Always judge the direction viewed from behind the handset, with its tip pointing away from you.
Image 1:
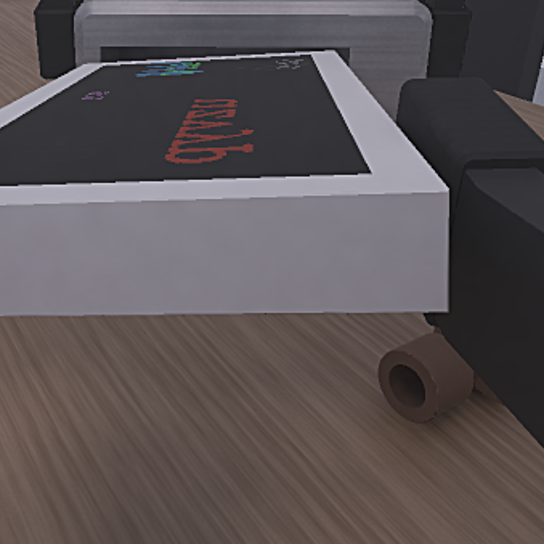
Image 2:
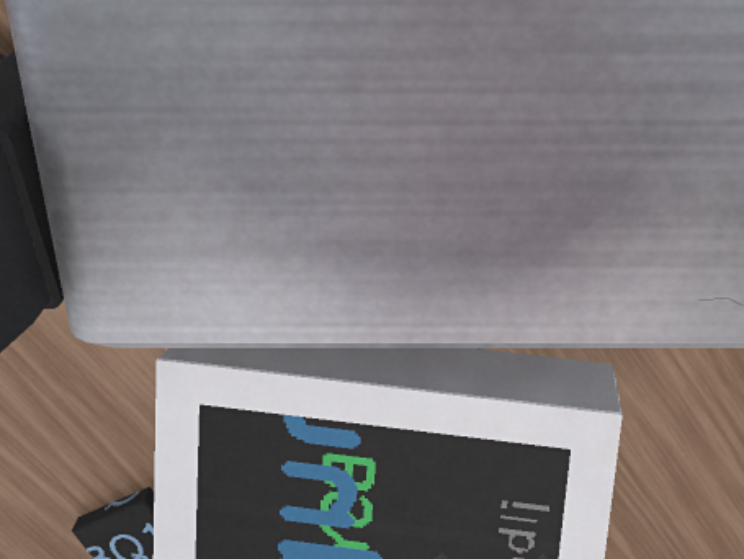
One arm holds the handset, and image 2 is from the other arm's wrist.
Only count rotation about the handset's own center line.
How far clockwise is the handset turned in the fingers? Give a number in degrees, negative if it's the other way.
-3
